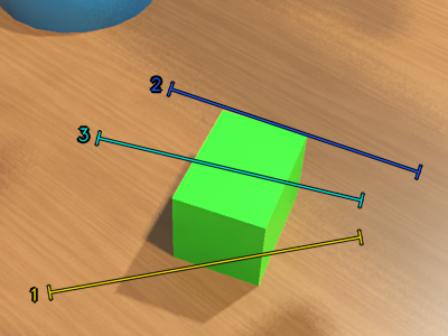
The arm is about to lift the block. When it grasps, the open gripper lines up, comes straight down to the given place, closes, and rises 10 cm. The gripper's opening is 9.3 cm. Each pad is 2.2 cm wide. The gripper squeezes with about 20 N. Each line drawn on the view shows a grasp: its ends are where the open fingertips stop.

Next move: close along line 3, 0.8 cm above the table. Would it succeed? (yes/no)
yes
